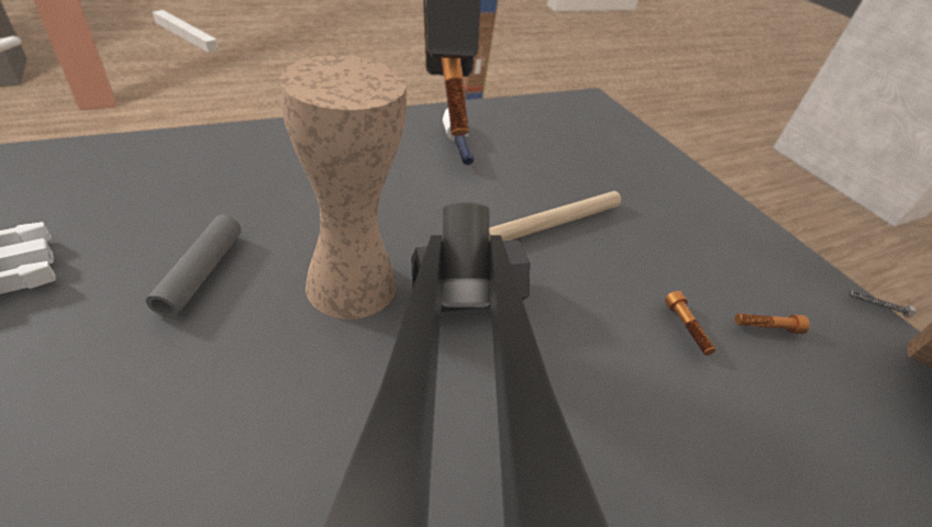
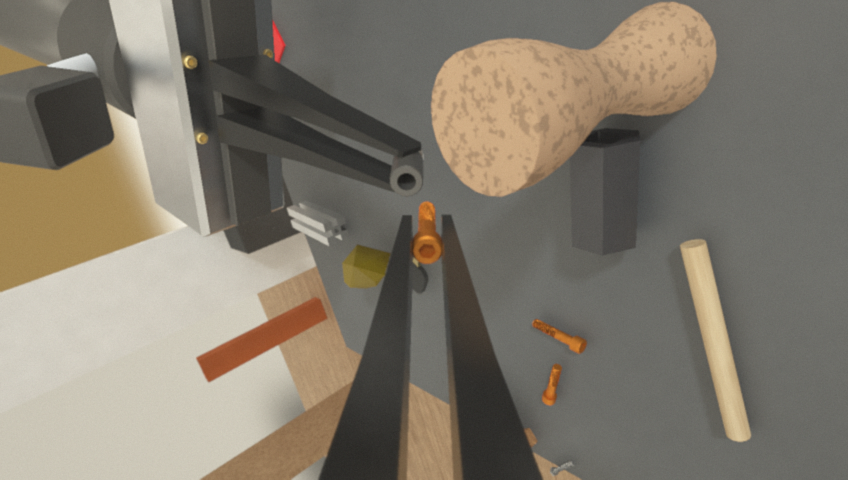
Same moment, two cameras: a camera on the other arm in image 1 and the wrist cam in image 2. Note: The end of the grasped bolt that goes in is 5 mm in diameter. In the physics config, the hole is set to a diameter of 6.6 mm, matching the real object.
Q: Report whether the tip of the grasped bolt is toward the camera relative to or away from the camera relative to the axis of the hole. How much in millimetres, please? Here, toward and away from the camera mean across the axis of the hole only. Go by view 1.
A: 6.9 mm away
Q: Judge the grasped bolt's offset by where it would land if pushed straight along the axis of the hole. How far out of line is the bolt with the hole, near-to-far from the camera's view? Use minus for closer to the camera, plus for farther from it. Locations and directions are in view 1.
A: +6.9 mm
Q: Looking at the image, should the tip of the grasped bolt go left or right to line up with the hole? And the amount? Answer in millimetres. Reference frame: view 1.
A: 1.5 mm right
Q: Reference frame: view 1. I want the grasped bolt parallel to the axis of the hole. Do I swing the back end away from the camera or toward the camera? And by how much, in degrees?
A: 1 deg away
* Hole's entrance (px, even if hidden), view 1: (466, 207)
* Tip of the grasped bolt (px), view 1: (460, 133)
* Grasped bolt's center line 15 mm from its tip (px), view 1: (453, 78)
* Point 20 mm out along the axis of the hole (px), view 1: (466, 128)
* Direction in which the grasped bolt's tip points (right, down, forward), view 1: [0.12, 0.99, -0.09]
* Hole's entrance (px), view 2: (406, 181)
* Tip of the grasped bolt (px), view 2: (426, 208)
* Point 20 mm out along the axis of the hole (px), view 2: (404, 209)
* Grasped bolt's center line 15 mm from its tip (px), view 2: (427, 228)
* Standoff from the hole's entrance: 21.3 mm
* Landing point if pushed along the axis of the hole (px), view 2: (426, 179)
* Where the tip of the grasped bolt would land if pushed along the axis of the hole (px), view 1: (459, 213)
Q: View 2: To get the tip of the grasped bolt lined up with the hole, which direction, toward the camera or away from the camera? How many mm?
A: 1.2 mm away
